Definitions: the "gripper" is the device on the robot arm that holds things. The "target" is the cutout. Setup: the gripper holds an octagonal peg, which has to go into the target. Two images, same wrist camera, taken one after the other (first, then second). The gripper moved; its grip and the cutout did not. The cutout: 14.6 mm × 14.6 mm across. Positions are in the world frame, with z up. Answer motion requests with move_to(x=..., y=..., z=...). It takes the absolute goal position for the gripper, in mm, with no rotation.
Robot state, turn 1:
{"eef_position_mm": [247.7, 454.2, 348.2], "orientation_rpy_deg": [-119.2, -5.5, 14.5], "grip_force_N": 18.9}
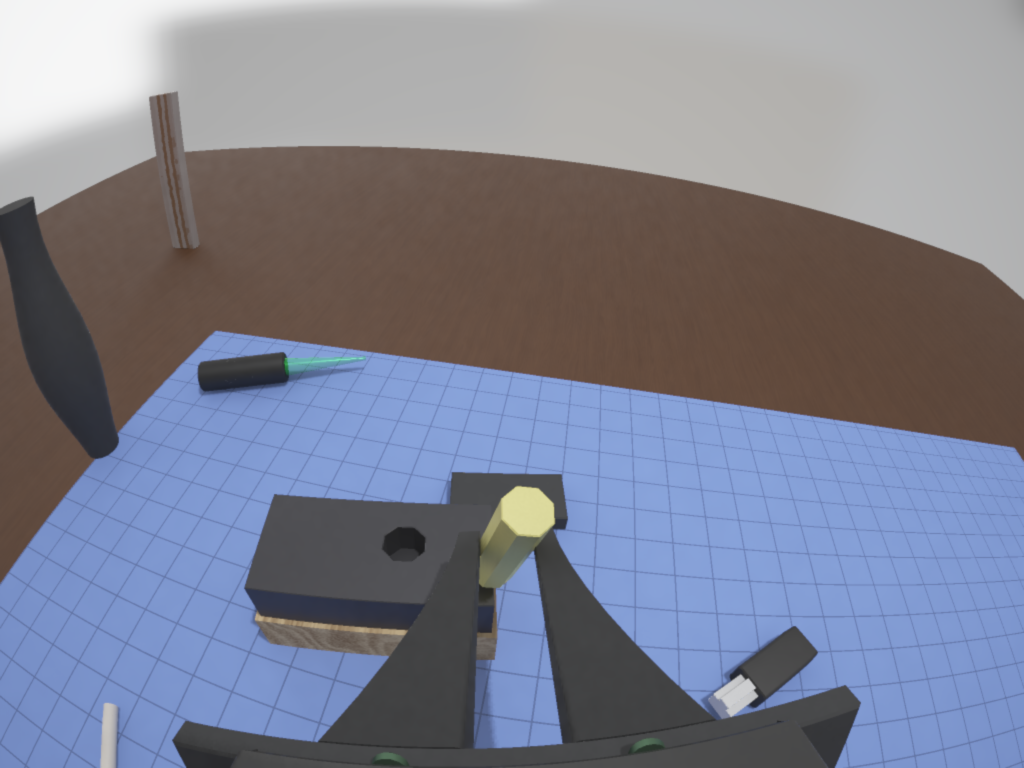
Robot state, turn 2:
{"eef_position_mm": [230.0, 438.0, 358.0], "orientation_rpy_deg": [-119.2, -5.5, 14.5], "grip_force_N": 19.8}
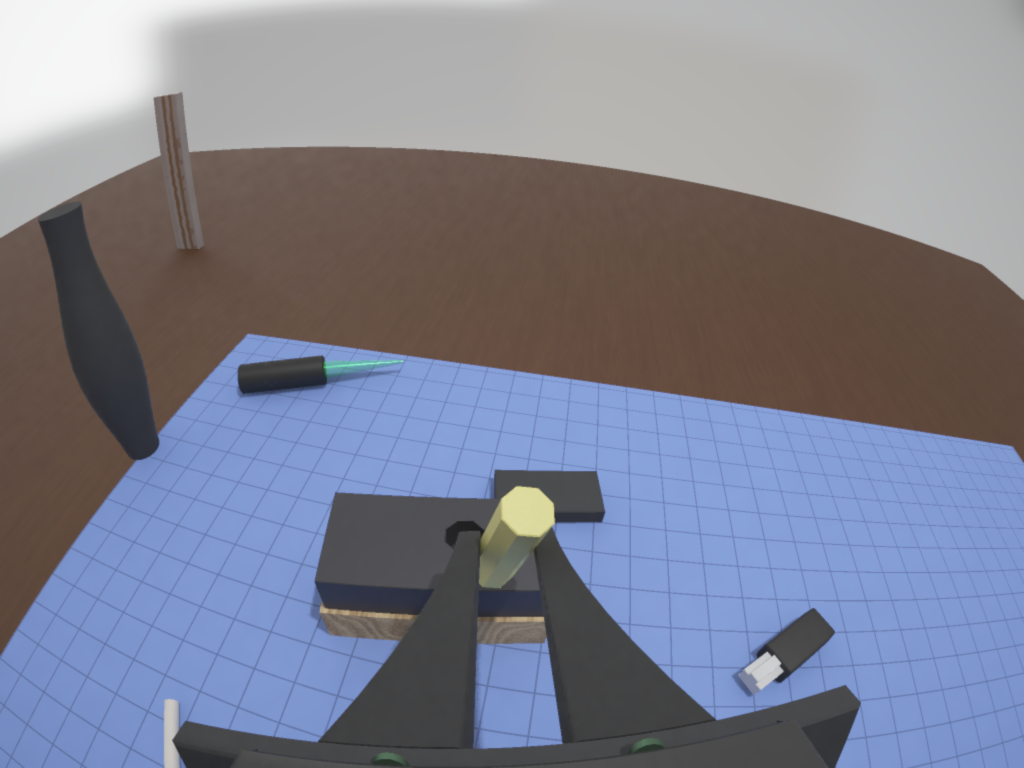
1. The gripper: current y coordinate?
438.0 mm
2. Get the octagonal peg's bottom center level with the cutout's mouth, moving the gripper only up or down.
move_to(x=230.0, y=438.0, z=344.1)
